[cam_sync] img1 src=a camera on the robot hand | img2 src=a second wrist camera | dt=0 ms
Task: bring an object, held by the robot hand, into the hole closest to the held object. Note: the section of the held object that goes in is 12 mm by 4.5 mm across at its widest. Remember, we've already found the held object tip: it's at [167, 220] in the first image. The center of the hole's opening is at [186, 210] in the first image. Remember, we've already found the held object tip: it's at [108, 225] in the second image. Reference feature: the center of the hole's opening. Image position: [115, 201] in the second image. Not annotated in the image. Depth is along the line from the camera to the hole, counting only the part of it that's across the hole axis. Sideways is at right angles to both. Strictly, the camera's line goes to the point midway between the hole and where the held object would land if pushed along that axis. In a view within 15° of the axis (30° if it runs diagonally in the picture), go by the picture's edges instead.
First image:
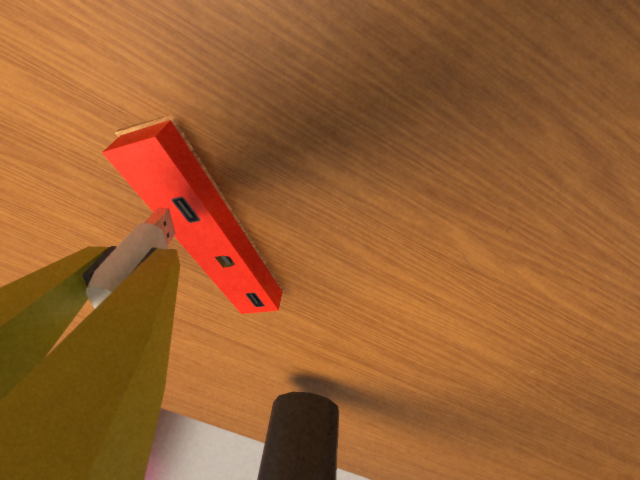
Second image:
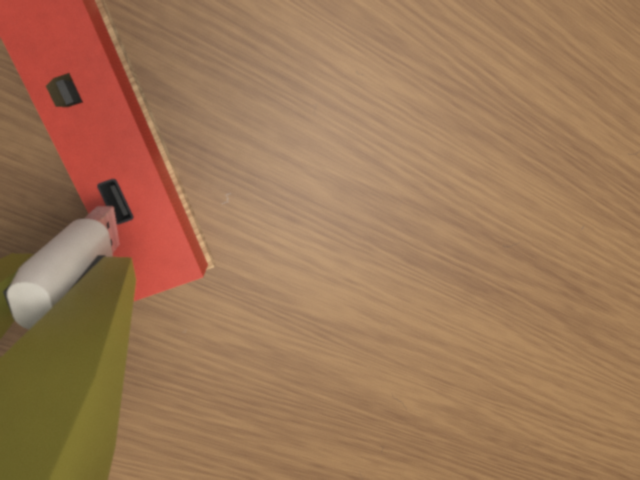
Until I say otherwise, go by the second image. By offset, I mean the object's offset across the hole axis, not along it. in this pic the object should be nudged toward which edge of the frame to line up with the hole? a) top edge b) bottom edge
a

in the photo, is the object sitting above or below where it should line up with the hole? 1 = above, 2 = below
2

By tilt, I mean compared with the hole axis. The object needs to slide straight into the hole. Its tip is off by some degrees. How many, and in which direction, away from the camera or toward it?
7.1 degrees, toward the camera.

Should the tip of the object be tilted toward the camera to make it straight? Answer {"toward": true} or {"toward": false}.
{"toward": false}

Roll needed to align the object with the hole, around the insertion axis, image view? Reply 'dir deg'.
ccw 19.9

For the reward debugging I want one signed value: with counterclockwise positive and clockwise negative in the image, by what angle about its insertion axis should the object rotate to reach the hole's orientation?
19.9°
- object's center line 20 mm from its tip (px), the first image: [141, 253]
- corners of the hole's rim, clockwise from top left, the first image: [172, 200], [182, 197], [199, 219], [189, 221]
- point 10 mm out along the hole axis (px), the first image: [176, 226]
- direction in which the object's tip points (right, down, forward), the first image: [0.06, -0.58, 0.81]
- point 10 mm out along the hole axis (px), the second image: [103, 208]
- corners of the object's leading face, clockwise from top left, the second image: [97, 206], [113, 206], [120, 244], [104, 244]
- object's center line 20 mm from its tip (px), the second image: [78, 257]
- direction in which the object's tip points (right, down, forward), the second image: [-0.07, -0.42, 0.90]
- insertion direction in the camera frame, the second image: [-0.11, -0.26, 0.96]
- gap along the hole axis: 12.0 mm
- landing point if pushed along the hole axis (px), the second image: [122, 216]
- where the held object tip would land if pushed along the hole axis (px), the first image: [179, 201]

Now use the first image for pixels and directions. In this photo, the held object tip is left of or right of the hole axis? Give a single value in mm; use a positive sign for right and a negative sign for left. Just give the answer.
-4.1
